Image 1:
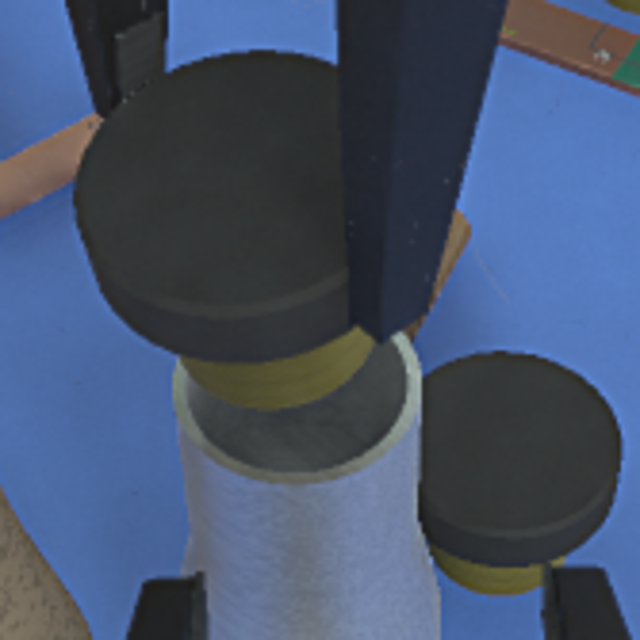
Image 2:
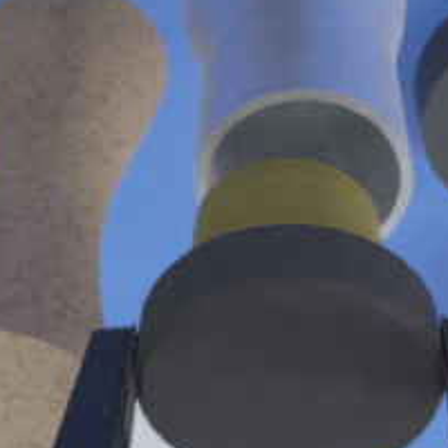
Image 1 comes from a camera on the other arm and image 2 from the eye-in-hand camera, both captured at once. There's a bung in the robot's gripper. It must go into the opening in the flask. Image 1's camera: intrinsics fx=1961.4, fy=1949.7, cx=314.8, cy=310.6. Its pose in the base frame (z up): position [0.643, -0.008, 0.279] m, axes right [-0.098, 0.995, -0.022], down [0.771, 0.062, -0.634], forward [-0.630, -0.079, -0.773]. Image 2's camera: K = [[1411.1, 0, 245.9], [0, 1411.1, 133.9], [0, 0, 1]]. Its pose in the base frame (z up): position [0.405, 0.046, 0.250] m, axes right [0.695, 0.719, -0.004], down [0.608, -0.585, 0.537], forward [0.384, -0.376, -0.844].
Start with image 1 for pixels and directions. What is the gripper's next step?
Tilt the bung's rear end 5° to the right and 4° away from the viewer, pivoting on its leading end. Move the bung 2.2 mm to the right and 1.7 mm toward the viewer. Then guide it straight in.
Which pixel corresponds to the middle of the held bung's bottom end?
x=275, y=321
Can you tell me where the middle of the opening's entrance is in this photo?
x=296, y=382
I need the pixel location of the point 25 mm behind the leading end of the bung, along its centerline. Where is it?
x=247, y=196
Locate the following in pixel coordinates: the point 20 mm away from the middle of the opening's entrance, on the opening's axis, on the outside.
x=291, y=280
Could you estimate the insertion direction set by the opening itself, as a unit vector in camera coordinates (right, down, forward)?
[0.02, 0.63, 0.77]
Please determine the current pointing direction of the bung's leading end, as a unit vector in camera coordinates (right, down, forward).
[0.11, 0.57, 0.81]
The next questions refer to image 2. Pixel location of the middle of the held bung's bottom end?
x=286, y=228
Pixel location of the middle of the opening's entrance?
x=303, y=182
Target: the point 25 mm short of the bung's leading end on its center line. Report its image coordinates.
x=289, y=365
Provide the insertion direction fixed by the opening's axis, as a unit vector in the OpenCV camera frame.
[0.00, -0.54, 0.84]
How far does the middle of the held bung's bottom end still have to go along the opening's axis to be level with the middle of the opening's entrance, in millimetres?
10.3 mm
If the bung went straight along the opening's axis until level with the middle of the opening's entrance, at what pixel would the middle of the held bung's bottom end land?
x=284, y=186
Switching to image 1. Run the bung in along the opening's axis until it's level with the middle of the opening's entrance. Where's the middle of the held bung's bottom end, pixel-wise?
x=278, y=372
